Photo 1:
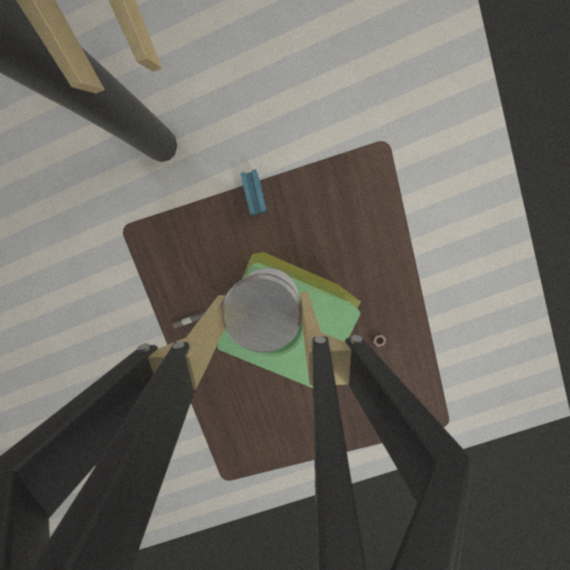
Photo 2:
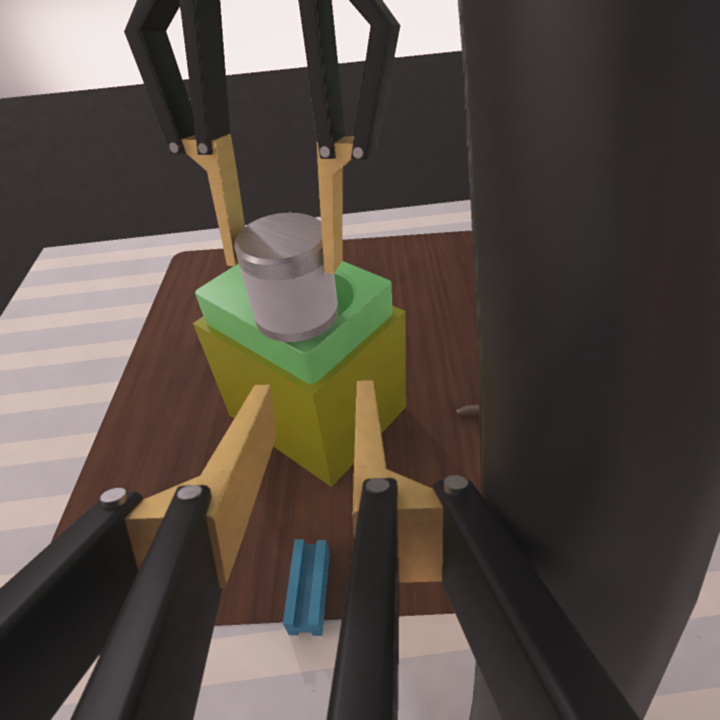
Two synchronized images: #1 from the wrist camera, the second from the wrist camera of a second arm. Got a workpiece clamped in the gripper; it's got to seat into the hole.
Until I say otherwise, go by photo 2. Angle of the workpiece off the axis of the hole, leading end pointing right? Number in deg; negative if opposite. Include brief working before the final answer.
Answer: Leading end at (297, 316)
50 mm back along its center line: (282, 243)
If it were straight, that would be at (282, 243)
The difference has a component of 0.0 px right
At about 1.91 px/mm, that's 0.0 / 1.91 = 0.0 mm
Its back end leans asin(0.0 / 50) = 0° that way
=> 0
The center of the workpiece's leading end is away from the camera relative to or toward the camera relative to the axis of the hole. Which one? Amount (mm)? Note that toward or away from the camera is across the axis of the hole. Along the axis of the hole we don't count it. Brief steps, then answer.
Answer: Photo 2: leading end at (297, 316), hole at (310, 294)
Photo 1: leading end at (268, 296), hole at (270, 324)
Let g be the gap along the axis, d the offset away from photo 2's camera, and s the offset to the right in photo 2
s ≈ -10.4 mm
In photo 2 it looks -11.8 mm out along the axis: 0.8 g + 0.59 d + 0.01 s = -11.8
In photo 1 it looks -6.9 mm across the axis (right is positive): 0.63 d - 0.78 s = -6.9
Solving: g = 3.0 mm, d = -23.8 mm
=> 23.8 mm toward
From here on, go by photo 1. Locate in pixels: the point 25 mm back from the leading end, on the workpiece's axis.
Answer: (266, 303)
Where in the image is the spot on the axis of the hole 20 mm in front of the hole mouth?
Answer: (269, 333)
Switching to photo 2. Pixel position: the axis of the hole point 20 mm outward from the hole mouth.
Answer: (306, 267)
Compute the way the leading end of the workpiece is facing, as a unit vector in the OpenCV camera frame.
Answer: [0.07, 0.70, 0.71]
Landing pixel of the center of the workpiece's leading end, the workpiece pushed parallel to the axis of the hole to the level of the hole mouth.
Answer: (298, 320)
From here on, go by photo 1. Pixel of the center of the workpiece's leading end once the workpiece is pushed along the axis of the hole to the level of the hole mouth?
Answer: (269, 295)
